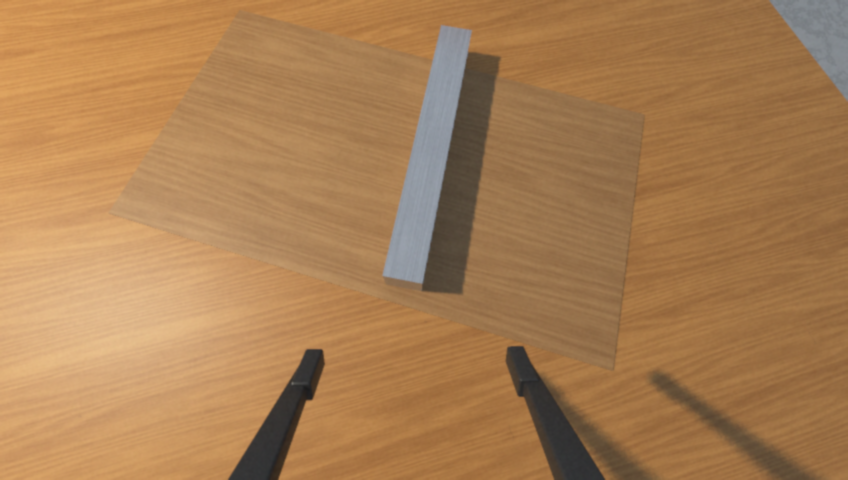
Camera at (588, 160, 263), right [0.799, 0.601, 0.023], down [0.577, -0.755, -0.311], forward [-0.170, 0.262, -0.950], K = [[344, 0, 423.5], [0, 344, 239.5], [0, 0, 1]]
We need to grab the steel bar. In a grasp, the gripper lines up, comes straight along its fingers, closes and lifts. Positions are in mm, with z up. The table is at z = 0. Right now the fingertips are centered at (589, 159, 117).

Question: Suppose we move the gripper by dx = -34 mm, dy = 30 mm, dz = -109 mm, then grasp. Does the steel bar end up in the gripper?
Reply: No

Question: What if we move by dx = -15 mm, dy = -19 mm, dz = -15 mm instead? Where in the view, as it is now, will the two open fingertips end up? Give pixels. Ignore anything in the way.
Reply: (276, 371) and (445, 368)
